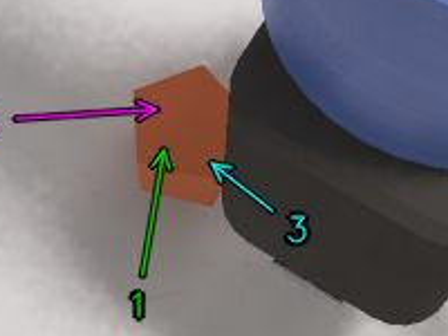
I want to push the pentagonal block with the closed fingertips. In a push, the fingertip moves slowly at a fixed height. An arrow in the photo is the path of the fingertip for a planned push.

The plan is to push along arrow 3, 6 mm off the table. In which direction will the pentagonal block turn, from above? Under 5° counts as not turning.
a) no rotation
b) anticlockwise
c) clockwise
a
